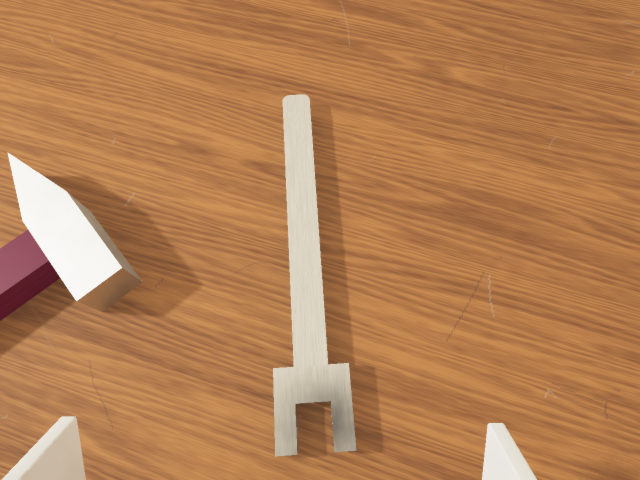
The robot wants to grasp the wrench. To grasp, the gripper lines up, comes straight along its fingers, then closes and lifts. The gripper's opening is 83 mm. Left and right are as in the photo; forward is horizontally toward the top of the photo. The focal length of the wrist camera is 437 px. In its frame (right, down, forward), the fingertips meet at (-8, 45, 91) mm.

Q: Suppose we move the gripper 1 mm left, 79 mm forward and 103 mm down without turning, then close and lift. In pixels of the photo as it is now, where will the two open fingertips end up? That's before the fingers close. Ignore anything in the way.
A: (222, 256) and (390, 257)

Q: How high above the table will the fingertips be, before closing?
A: 11 mm

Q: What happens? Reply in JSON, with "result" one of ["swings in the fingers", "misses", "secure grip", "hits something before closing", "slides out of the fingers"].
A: {"result": "secure grip"}
